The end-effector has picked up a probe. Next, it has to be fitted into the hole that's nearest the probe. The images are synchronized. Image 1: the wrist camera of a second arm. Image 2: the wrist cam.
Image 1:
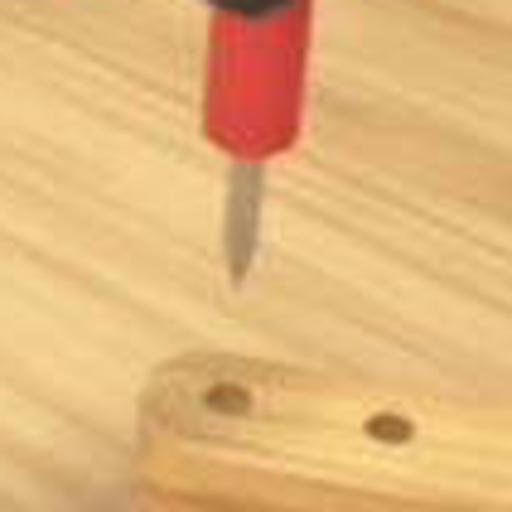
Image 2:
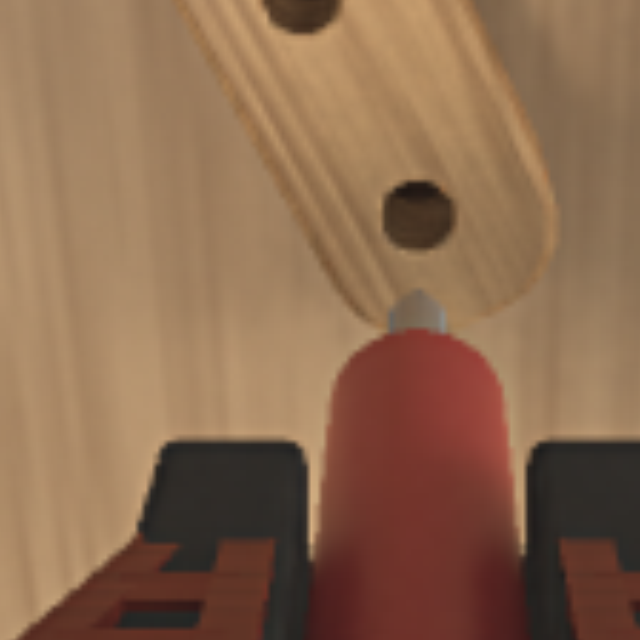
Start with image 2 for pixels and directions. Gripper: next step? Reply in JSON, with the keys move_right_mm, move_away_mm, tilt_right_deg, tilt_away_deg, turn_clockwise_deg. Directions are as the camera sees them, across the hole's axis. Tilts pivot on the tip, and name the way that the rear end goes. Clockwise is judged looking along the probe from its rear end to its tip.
{"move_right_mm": 0.0, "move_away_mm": -0.7, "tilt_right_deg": 0, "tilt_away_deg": 0, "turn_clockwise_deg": 0}
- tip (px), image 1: (235, 288)
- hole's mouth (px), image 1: (229, 395)
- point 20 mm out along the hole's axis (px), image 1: (240, 282)
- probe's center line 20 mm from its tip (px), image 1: (247, 166)
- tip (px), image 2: (417, 292)
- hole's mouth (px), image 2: (417, 217)
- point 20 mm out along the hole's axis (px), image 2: (417, 290)
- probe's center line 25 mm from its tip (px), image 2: (417, 408)
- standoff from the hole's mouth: 18.7 mm
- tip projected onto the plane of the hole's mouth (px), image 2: (417, 224)
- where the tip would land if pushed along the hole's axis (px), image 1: (225, 393)
